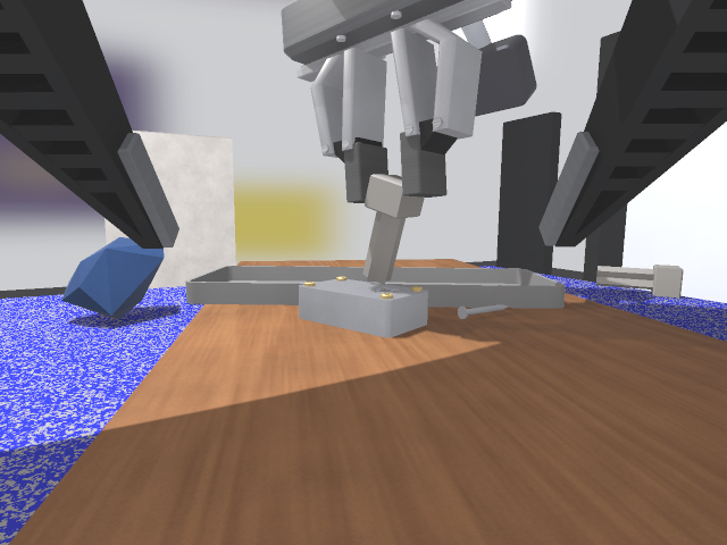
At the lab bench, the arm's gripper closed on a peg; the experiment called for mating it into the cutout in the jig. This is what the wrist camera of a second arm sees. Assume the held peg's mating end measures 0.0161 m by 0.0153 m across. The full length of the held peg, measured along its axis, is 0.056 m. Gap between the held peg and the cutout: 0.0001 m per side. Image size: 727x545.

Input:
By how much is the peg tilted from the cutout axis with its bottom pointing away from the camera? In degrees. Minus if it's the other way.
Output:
+12
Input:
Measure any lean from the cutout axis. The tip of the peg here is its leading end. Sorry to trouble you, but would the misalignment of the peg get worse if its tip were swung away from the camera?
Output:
Yes
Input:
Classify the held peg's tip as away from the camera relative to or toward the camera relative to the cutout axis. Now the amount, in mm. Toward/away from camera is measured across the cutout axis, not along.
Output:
Can't tell exactly from this view: probably between 4.0 mm toward and 12.0 mm away. I'd look again from closer, or from another side.
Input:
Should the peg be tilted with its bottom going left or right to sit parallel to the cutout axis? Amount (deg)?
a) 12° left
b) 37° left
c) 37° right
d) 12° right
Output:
d
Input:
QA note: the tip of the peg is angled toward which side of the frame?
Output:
Left
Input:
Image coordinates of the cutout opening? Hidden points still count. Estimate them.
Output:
(385,290)
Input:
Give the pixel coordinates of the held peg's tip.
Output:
(376,278)
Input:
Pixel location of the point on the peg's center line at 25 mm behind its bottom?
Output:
(386,236)
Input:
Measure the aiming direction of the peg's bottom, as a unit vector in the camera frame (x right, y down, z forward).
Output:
[-0.20, 0.92, 0.35]
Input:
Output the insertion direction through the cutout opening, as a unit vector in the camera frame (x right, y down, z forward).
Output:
[-0.01, 0.99, 0.14]
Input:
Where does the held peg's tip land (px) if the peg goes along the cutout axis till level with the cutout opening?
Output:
(376,289)
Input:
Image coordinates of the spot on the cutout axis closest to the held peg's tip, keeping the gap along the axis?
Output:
(385,279)
